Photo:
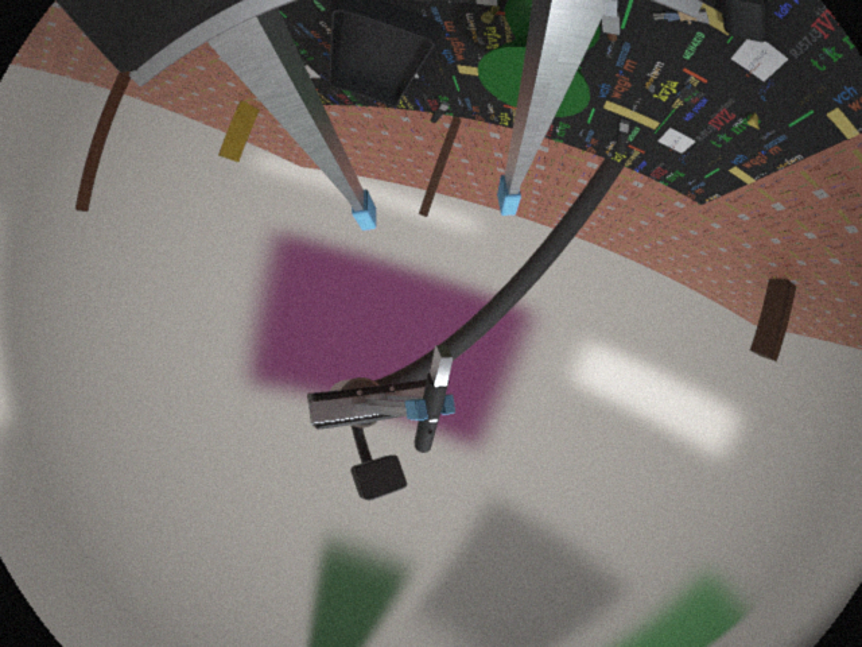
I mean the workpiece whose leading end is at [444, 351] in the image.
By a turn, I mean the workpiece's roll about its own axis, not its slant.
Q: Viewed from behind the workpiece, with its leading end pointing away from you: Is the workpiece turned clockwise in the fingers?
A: No

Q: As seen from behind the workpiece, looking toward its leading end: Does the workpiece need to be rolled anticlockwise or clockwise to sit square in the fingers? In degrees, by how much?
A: Clockwise, 13°

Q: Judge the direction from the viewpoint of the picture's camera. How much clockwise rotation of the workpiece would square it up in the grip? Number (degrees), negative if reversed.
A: -13

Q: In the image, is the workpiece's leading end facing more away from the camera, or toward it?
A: Toward
